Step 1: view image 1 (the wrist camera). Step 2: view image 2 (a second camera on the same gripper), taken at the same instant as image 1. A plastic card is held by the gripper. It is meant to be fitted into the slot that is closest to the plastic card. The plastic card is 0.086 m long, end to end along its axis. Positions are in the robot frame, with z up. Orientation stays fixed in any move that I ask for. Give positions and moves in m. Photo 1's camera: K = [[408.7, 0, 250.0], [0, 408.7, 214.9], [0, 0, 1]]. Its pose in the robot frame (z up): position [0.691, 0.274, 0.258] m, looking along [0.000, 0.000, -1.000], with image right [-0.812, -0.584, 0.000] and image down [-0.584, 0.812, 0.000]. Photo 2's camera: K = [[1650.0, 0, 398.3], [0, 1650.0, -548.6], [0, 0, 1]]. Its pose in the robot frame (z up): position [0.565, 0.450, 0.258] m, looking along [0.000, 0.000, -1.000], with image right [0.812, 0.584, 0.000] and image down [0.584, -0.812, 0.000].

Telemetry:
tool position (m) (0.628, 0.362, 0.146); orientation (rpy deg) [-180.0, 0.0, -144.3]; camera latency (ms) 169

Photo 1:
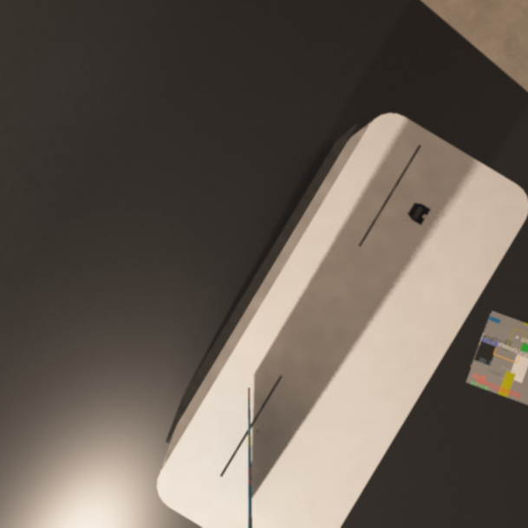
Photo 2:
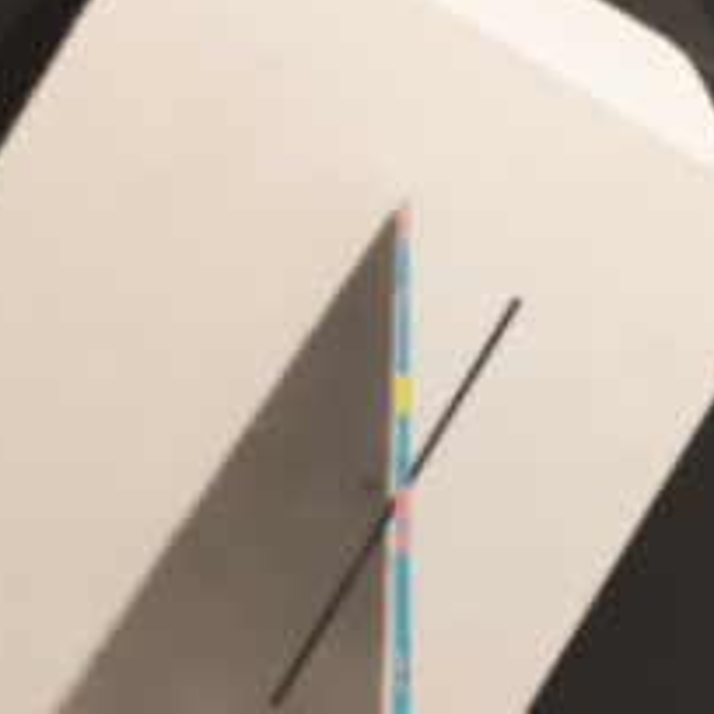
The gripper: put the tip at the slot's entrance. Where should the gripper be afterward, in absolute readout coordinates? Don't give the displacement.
(0.632, 0.355, 0.144)
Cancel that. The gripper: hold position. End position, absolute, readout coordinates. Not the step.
(0.628, 0.362, 0.146)
